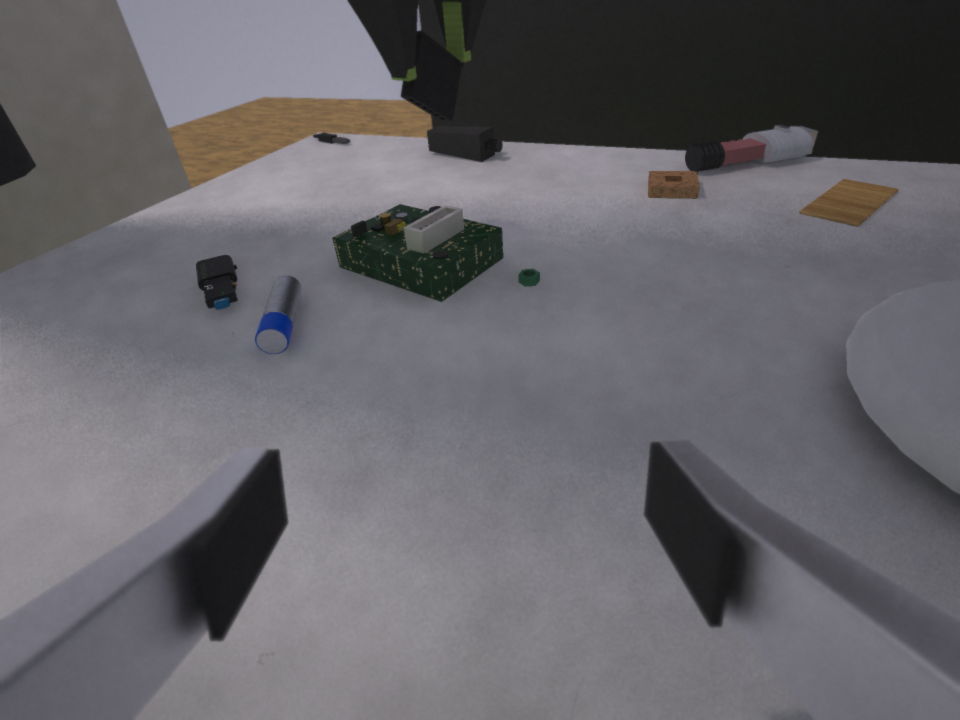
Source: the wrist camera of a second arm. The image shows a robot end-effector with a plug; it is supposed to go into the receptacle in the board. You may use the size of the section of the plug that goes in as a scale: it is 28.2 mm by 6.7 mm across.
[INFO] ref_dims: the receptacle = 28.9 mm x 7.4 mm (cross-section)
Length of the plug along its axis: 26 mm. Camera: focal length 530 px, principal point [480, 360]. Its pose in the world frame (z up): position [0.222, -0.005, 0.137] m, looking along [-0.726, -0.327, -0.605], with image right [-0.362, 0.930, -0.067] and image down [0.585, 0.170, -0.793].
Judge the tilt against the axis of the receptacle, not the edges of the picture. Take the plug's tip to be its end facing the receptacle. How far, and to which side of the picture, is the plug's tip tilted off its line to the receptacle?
16.8° to the left
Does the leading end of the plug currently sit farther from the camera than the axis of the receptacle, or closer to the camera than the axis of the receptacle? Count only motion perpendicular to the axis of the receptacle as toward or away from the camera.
closer
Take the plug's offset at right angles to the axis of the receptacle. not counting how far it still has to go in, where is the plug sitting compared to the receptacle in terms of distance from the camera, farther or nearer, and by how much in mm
nearer, 10.4 mm
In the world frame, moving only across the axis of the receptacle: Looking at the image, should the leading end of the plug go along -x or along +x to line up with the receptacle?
-x
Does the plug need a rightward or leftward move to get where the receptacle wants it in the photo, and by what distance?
Leftward, 3.3 mm
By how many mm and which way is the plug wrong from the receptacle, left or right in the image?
3.3 mm right
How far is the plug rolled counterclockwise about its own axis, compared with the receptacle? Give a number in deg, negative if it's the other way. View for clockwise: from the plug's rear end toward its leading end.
0.0
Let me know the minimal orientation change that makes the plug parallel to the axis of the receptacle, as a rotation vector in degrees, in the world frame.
[3, 33, 0]
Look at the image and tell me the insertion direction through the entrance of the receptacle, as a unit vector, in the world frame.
[0.00, 0.00, -1.00]
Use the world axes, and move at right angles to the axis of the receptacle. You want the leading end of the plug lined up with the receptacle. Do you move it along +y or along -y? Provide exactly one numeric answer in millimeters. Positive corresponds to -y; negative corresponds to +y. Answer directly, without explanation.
7.7
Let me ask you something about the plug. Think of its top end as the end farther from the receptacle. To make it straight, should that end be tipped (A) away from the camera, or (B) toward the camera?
B
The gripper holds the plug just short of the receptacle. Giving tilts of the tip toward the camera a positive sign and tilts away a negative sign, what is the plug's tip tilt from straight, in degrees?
+28.8°
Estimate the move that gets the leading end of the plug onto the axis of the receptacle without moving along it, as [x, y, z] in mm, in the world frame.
[-7.6, -7.7, 0.0]
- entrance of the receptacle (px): [433, 218]
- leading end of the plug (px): [427, 109]
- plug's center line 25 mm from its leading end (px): [437, 50]
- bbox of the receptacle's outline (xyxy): [409, 207, 456, 229]
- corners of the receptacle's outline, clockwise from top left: [409, 226], [445, 207], [456, 209], [420, 229]
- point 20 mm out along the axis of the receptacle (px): [429, 179]
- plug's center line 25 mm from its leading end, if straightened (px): [419, 44]
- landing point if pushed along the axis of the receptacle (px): [441, 225]
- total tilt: 33.0°
